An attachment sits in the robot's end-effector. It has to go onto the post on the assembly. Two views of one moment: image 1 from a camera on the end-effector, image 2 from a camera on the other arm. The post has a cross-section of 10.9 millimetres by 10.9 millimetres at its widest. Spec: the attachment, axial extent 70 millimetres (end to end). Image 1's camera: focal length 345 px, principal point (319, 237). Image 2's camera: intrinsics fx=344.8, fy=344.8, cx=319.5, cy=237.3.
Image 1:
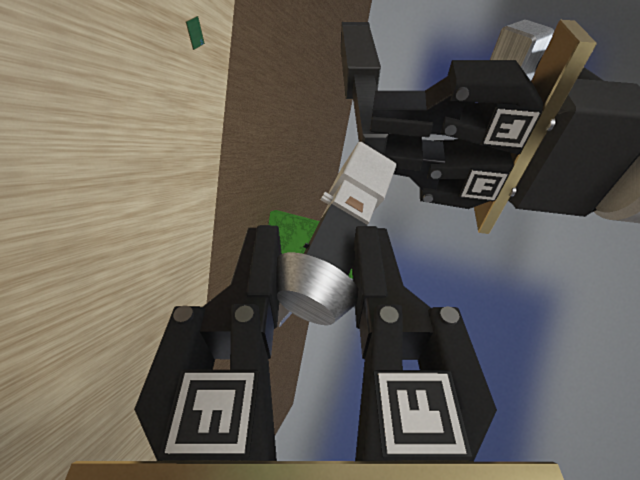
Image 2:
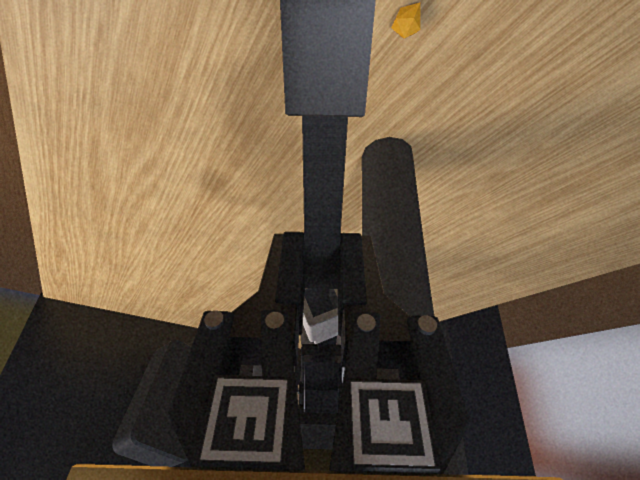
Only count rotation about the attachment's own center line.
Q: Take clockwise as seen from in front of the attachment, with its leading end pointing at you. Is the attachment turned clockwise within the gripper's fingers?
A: No
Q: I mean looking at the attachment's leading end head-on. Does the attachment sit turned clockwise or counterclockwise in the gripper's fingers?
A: Counterclockwise
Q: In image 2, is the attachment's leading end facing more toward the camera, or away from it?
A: Toward
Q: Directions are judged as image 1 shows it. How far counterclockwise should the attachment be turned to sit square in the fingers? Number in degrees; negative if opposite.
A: 22.9
